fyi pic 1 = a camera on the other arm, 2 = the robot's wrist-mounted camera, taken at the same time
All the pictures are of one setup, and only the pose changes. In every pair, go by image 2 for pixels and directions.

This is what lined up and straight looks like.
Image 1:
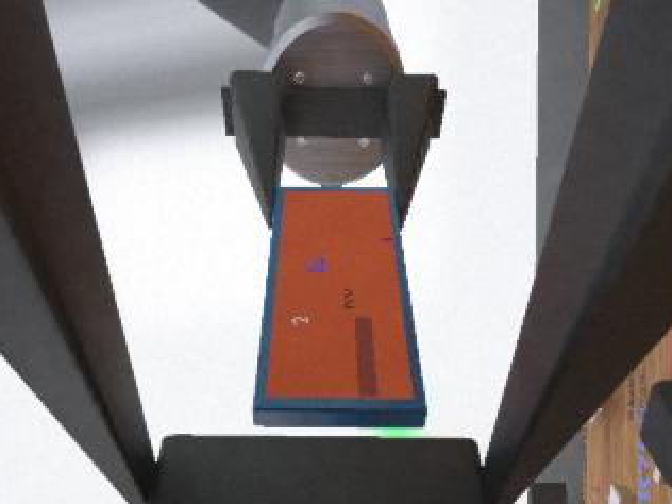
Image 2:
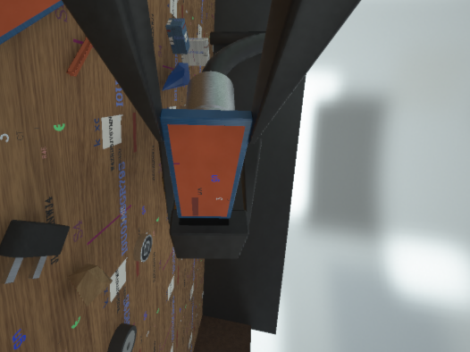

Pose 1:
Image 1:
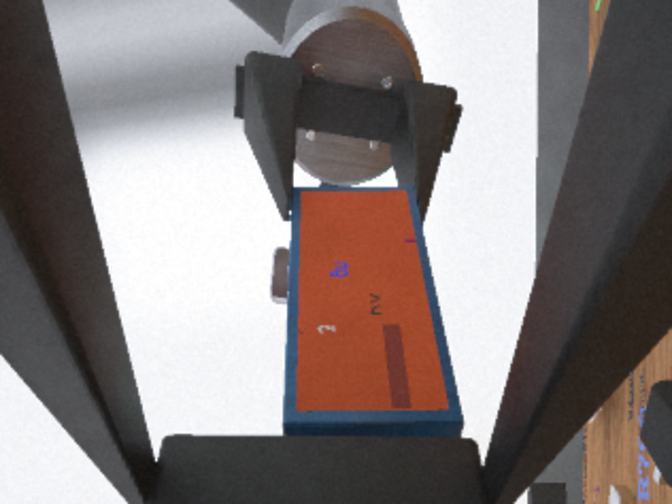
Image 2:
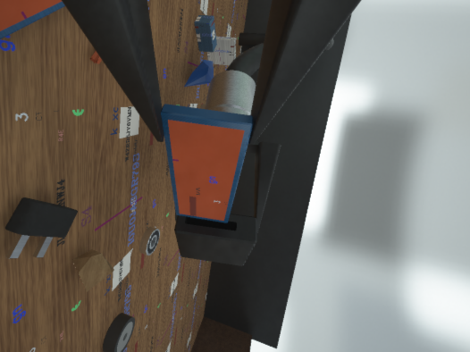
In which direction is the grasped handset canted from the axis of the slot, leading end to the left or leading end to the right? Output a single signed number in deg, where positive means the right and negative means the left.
-1
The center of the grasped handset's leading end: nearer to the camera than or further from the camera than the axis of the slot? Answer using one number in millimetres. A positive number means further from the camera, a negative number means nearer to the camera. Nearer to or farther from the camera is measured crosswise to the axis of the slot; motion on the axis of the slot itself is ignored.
3
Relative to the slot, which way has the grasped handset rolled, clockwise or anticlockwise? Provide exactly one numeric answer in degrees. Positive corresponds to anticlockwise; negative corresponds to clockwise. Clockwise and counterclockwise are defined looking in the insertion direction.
-1
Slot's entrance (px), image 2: (210, 222)
